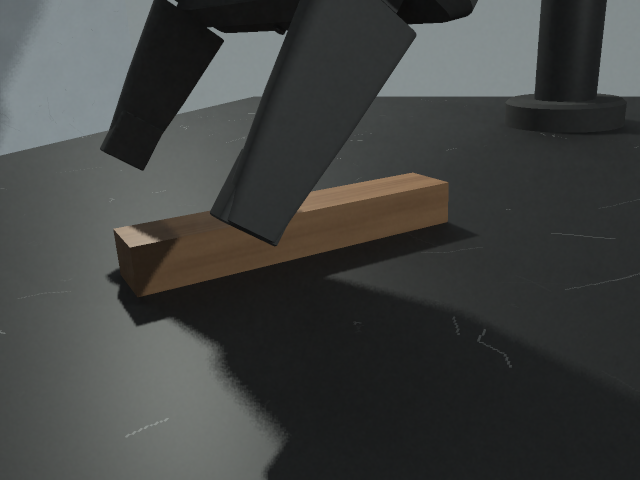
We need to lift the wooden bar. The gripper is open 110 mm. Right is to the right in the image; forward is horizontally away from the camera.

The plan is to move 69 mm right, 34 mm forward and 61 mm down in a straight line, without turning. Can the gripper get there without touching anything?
No
